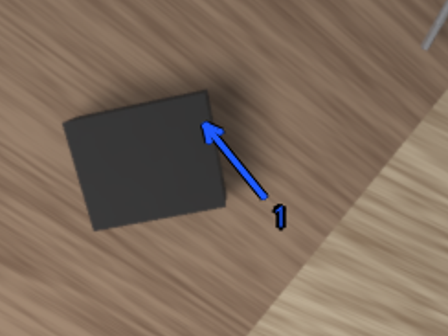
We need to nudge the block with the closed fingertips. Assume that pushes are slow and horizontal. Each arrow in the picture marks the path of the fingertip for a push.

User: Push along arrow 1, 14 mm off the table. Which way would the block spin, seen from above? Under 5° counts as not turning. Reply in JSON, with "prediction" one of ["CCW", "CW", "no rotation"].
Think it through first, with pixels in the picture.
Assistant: The push goes from (263, 196) to (205, 125).
In the picture, it goes mostly up.
The center of mass is at (149, 161).
The push's line passes right of the center of mass.
Pushing up, right of the center of mass, turns it counterclockwise.
Answer: {"prediction": "CCW"}
